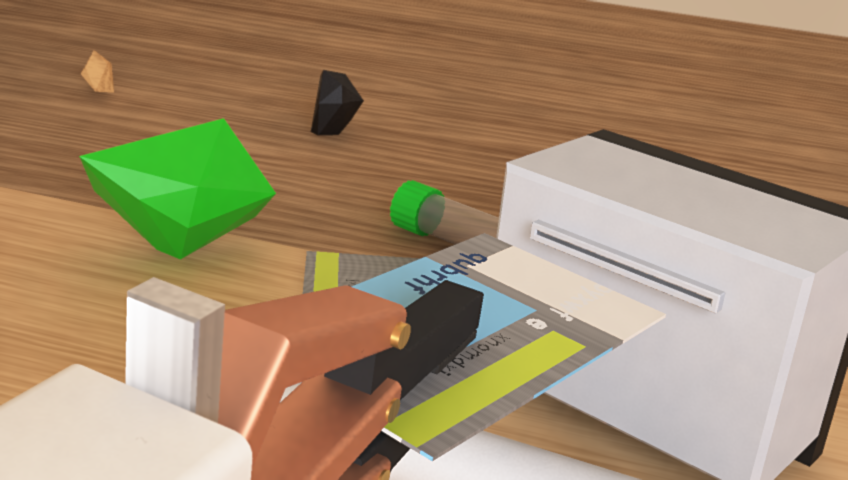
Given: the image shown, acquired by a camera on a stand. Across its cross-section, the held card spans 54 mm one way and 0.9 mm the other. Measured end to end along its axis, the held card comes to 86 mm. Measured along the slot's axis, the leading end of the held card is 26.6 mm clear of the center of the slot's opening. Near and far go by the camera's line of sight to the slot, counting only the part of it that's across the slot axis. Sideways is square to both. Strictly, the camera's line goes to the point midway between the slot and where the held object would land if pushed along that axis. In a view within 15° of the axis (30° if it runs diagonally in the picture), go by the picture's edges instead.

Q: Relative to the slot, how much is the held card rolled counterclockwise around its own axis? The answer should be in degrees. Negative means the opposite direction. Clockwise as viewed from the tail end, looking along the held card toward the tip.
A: -1.7
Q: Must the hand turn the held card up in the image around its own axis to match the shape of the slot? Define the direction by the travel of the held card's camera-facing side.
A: Yes
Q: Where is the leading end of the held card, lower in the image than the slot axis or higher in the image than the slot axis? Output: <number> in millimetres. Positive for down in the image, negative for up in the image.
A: -4.0
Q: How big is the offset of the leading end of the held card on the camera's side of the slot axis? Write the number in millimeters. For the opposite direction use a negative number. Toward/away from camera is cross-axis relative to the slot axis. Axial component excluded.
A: 4.8
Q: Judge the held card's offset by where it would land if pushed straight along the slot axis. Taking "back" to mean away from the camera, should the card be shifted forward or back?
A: back
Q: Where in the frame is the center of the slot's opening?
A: (618, 265)
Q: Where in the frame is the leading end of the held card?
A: (570, 272)
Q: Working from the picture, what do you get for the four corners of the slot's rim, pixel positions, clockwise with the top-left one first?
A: (539, 232), (707, 298), (706, 302), (538, 236)
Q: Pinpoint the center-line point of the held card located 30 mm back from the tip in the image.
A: (498, 308)
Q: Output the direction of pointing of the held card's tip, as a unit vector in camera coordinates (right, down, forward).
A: [0.64, -0.25, 0.72]
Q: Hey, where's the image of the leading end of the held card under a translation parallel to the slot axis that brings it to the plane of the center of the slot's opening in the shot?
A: (625, 245)
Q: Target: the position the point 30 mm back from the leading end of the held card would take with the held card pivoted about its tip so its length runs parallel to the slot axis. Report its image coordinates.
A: (498, 308)
